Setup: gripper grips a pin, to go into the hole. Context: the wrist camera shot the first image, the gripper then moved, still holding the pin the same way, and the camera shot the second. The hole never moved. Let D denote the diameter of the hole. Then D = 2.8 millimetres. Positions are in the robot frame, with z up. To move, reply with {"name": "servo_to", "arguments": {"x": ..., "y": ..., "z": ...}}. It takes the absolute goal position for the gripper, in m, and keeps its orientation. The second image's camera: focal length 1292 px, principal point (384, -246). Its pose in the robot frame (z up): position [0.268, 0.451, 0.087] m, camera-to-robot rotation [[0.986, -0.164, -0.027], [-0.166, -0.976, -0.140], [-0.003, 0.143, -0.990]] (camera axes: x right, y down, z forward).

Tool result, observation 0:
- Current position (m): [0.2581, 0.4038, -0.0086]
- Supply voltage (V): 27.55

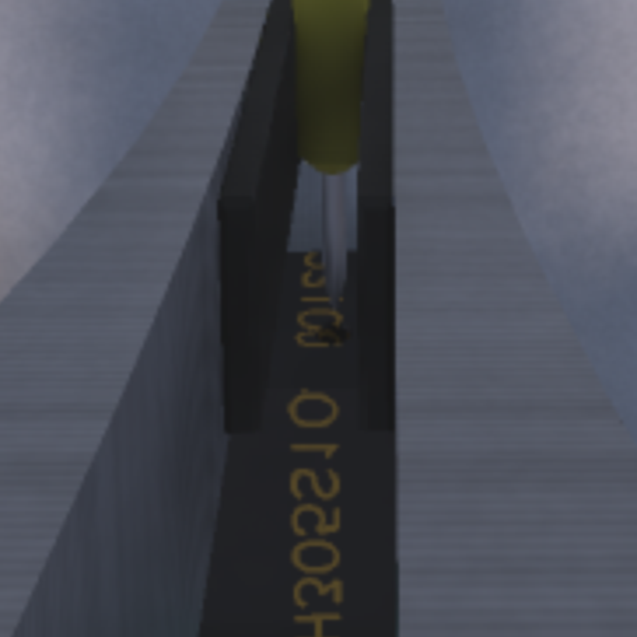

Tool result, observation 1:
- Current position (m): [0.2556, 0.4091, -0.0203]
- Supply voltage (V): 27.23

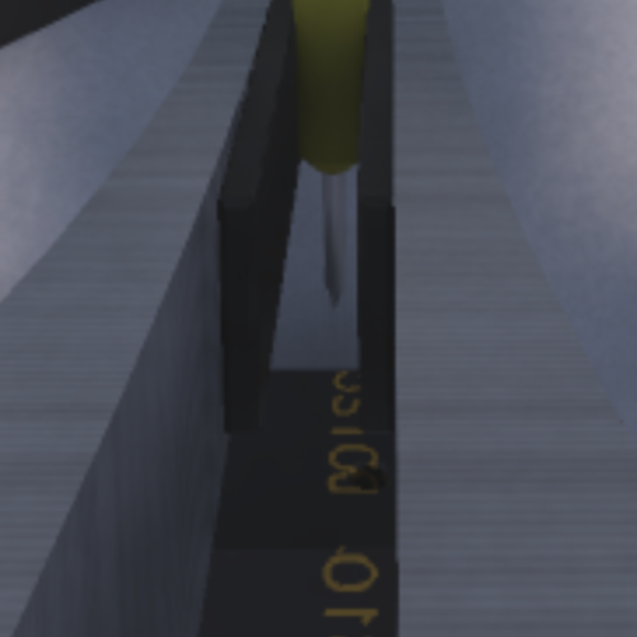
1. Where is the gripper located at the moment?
[0.2556, 0.4091, -0.0203]

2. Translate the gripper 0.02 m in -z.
{"name": "servo_to", "arguments": {"x": 0.2556, "y": 0.4091, "z": -0.0403}}
